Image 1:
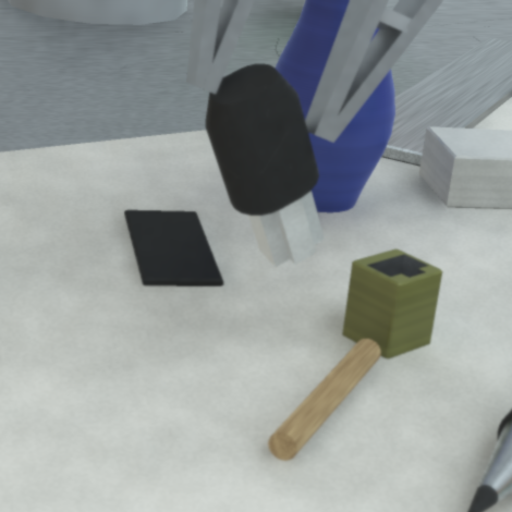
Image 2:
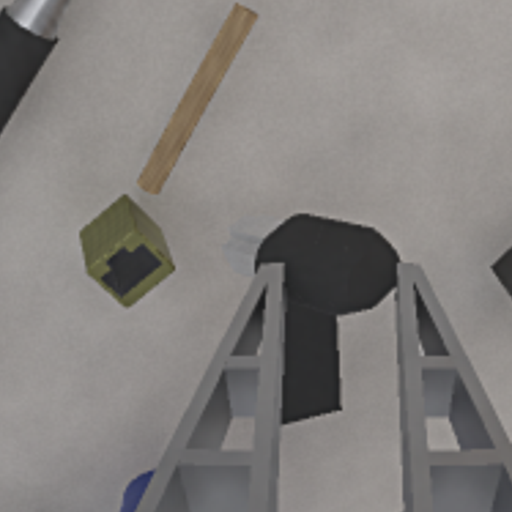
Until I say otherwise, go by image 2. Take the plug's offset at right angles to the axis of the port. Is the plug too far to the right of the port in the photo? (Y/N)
Y
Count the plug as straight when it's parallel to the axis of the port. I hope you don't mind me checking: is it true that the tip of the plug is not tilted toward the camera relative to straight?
Yes
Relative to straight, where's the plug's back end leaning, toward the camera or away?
It's leaning toward the camera.
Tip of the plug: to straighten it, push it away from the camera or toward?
Toward
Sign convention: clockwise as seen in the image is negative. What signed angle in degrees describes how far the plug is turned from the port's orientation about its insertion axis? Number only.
-14.1
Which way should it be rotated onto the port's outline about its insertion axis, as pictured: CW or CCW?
CCW
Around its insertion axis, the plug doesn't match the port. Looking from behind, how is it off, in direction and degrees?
Clockwise by 14.1°
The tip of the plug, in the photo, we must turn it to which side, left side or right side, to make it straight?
right
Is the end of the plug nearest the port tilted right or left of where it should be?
left
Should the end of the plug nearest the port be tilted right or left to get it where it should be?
right
